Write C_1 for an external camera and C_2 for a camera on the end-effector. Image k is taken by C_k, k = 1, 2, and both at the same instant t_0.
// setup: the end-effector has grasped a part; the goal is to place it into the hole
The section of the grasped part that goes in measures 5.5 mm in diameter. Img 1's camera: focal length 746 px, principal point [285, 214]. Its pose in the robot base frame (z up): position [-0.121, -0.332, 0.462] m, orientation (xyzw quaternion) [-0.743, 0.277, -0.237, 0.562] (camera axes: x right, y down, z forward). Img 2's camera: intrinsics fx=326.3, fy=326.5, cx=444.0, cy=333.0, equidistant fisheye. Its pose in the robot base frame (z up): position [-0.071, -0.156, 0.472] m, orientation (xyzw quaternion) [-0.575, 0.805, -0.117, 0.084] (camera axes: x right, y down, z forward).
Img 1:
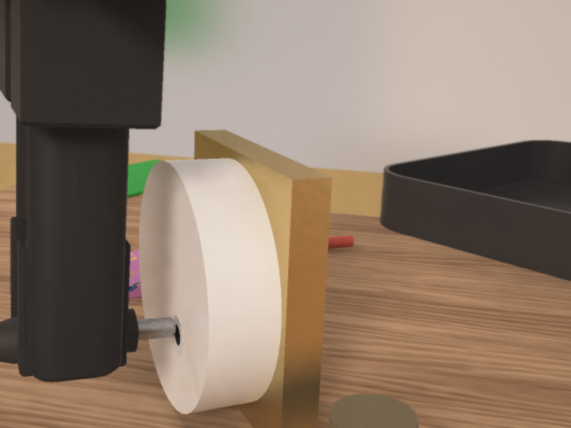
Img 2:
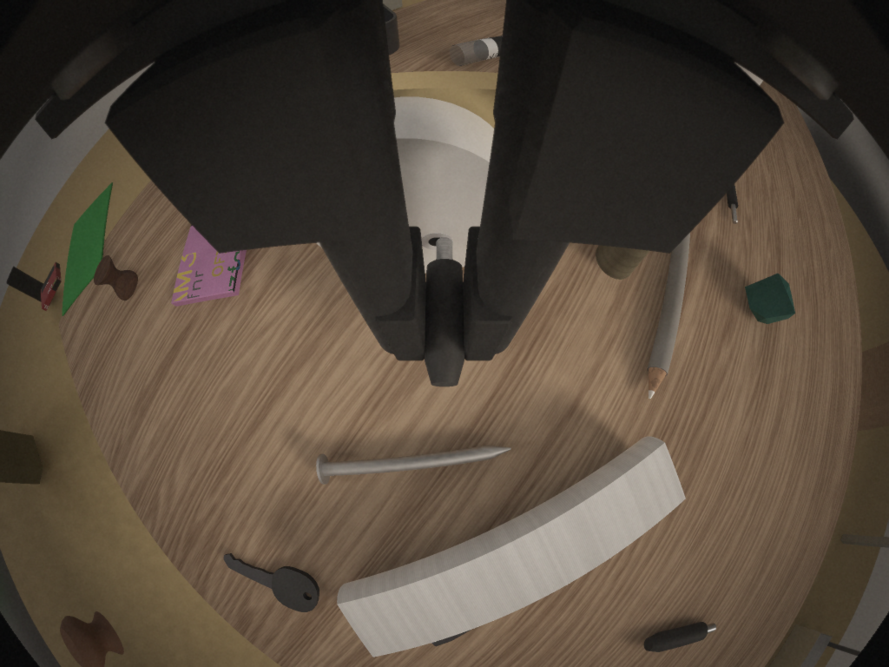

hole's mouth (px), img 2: [436, 241]
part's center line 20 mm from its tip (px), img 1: [98, 333]
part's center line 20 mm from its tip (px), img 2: [444, 293]
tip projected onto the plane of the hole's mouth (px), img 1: [180, 325]
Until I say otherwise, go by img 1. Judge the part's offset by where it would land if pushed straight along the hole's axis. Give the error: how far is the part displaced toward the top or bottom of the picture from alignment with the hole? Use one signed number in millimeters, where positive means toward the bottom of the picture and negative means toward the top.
-2.4 mm
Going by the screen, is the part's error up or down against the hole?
The error is up on the screen.
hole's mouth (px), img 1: [177, 335]
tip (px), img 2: [444, 240]
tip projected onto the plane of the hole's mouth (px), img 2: [444, 235]
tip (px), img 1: [173, 326]
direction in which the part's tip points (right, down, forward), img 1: [0.91, -0.02, 0.41]
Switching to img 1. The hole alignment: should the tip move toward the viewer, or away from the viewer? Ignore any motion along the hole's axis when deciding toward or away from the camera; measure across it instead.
away
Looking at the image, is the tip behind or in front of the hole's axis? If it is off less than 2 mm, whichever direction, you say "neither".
in front
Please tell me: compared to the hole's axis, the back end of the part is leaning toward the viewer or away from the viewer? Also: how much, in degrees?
toward, 1 degree
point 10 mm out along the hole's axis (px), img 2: [436, 266]
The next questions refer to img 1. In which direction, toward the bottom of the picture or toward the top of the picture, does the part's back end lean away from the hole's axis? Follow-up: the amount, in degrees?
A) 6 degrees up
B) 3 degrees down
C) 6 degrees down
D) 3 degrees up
D
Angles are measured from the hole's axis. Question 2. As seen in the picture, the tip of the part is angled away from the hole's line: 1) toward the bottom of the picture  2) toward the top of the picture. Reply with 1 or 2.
1
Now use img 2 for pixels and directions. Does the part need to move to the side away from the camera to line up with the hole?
Yes
